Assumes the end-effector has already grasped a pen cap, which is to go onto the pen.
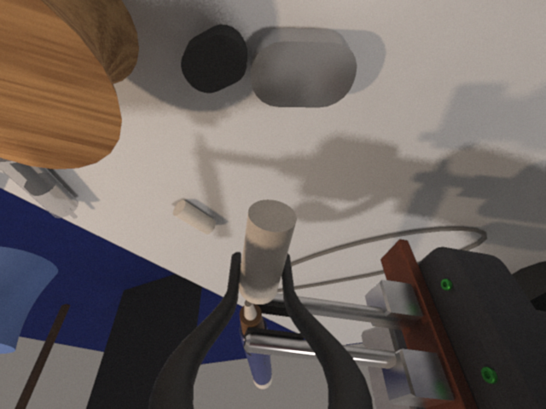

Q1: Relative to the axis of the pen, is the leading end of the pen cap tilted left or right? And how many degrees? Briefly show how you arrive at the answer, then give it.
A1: Leading end at (257, 286)
30 mm back along its center line: (269, 228)
If it were straight, that would be at (251, 238)
The difference has a component of 19.8 px right
At about 3.3 px/mm, that's 19.8 / 3.3 = 6.0 mm
Its rear end leans asin(6.0 / 30) = 12° that way, so its leading end points left
Final answer: Left, 12°
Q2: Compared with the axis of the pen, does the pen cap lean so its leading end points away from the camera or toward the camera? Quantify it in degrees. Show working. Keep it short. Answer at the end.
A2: Leading end at (257, 286)
30 mm back along its center line: (269, 228)
If it were straight, that would be at (251, 238)
The difference has a component of 8.6 px away from the camera
At about 2.66 px/mm, that's 8.6 / 2.66 = 3.2 mm
Its rear end leans asin(3.2 / 30) = 6° that way, so its leading end points toward the camera
Final answer: Toward, 6°
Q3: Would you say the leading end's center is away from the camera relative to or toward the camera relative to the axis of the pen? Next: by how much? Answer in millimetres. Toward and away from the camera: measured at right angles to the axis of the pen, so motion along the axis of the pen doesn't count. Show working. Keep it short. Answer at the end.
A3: Leading end at (257, 286), pen at (248, 302)
Gap along the axis ≈ 6.9 mm
Pushed straight on, it lands at (259, 295)
Its miss has a component of 5.5 px away from the camera
Scale that way ≈ 2.5 px/mm
Offset = 5.5 / 2.5 = 2.2 mm
Final answer: Away, 2.2 mm
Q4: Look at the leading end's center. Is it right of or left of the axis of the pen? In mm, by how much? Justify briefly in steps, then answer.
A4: Leading end at (257, 286), pen at (248, 302)
Gap along the axis ≈ 6.9 mm
Pushed straight on, it lands at (259, 295)
Its miss has a component of 11.8 px right
Scale that way ≈ 2.59 px/mm
Offset = 11.8 / 2.59 = 4.6 mm
Final answer: Right, 4.6 mm
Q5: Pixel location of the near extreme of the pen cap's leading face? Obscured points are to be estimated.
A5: (261, 304)
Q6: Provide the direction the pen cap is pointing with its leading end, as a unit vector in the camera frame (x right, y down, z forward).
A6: [-0.13, 0.80, 0.58]
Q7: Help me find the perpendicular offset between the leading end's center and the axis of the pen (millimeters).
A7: 5.1 mm
